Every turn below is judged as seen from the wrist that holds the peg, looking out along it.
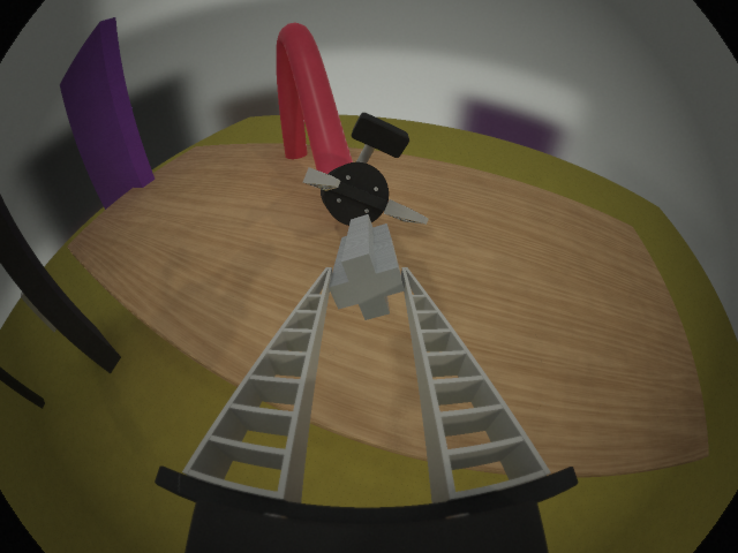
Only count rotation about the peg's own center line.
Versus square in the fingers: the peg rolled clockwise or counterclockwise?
Counterclockwise
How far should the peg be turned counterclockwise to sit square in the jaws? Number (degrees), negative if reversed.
-18
